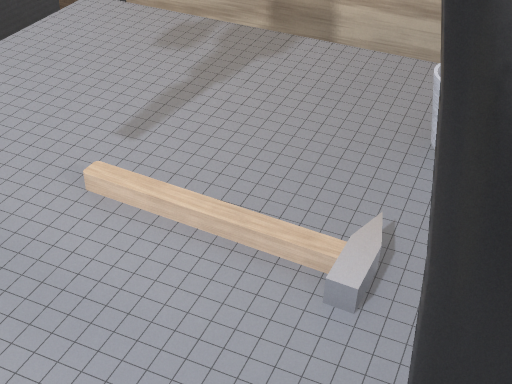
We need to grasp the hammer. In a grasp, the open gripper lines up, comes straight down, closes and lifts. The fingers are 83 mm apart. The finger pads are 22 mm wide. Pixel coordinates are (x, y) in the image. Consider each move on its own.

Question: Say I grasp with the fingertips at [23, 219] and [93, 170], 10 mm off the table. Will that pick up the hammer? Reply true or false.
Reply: false

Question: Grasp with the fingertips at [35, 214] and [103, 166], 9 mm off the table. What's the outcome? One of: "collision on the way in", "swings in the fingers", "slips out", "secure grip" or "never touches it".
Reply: swings in the fingers

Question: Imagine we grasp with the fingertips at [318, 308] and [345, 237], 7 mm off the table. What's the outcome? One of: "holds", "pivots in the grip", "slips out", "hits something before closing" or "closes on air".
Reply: holds
